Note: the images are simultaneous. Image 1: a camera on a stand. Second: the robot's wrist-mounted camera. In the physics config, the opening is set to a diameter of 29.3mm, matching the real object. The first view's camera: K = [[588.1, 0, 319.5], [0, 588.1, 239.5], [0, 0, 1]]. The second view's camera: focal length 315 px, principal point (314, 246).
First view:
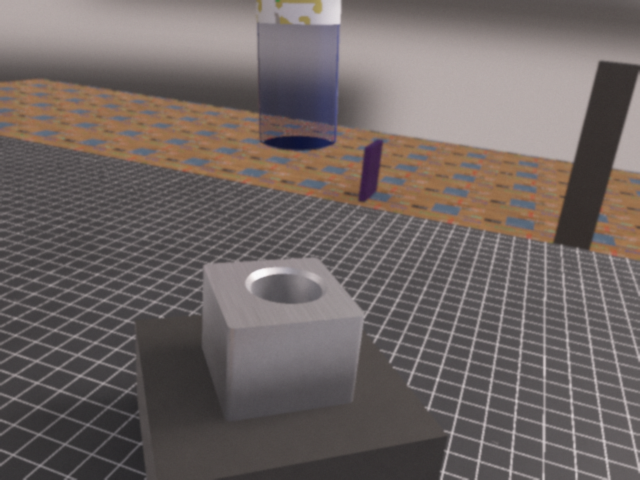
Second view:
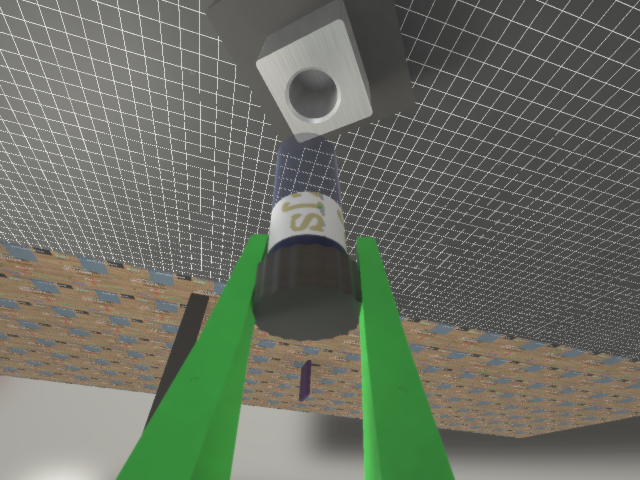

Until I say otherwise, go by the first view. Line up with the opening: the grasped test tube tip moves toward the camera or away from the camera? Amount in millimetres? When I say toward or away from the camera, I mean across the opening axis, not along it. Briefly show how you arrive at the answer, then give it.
The first view: tip at (298, 142), opening at (286, 284)
The second view: tip at (306, 158), opening at (312, 97)
Let g be the gap along the axis, d the offset away from the first view's camera, and s the offset to the right in the first view
s ≈ 0.1 mm
In the first view it looks 52.8 mm out along the axis: 0.9 g + 0.44 d = 52.8
In the second view it looks 27.1 mm out along the axis: 0.43 g + 0.88 d + 0.2 s = 27.1
Solving: g = 57.3 mm, d = 2.8 mm
Answer: toward, 2.8 mm
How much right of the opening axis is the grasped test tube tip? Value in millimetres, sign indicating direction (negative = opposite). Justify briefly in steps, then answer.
Tip at (298, 142), opening at (286, 284)
Gap along the axis ≈ 57.3 mm
Pushed straight in, it lands at (287, 281)
Its miss has a component of 0.1 px right
Scale that way ≈ 2.47 px/mm
Offset = 0.1 / 2.47 = 0.0 mm
Answer: 0.0
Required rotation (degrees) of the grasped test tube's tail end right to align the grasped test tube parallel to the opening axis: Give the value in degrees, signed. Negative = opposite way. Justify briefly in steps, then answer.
Tip at (298, 142)
30 mm back along its center line: (298, 58)
If it were straight, that would be at (304, 59)
The difference has a component of 6.2 px left
At about 2.83 px/mm, that's 6.2 / 2.83 = 2.2 mm
Its tail end leans asin(2.2 / 30) = 4° that way, so its tip points right
Answer: 4
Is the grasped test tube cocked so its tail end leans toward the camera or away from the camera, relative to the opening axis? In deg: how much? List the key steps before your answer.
If it were straight, the grasped test tube would be seen about 78° from end-on
It's seen about 77° from end-on
Its tail end leans 78 - 77 = 1° toward the camera, so its tip points away from the camera
Answer: toward, 1°
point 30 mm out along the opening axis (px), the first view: (292, 214)
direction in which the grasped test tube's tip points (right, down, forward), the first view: [-0.02, 0.93, 0.37]
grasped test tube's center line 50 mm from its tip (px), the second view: (307, 234)
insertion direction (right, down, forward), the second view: [0.05, -0.77, 0.63]
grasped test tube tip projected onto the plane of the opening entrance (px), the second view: (313, 101)
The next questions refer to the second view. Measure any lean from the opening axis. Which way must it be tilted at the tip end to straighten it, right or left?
right
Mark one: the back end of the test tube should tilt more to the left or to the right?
left
